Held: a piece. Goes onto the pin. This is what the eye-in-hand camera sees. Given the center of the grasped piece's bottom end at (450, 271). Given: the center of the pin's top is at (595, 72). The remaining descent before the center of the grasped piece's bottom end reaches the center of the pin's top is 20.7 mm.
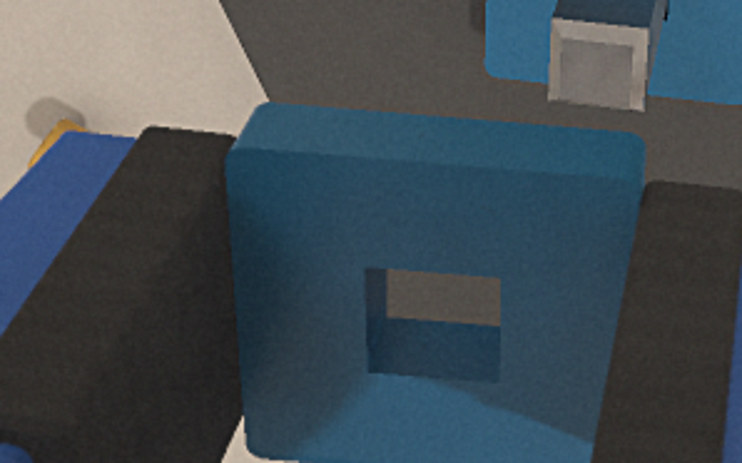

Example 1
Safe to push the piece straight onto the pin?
Not yet. Swing the piece's back end 2 degrees left, pivoting on its leading end. Move the piece 5.3 mm right and 3.1 mm toward the camera. Then guide it straight on.
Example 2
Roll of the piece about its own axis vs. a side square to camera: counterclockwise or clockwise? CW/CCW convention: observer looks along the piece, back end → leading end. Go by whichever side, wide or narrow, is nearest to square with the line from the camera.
Counterclockwise
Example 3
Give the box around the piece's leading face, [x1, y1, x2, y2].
[252, 97, 647, 430]
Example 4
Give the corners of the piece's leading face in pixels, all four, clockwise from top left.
(252, 97), (647, 130), (630, 430), (271, 399)
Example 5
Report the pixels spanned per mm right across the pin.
12.9
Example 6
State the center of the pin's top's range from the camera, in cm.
11.1 cm
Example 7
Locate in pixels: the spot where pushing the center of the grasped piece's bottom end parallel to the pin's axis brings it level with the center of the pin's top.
(520, 83)
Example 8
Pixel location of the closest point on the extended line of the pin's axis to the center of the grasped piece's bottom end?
(541, 260)
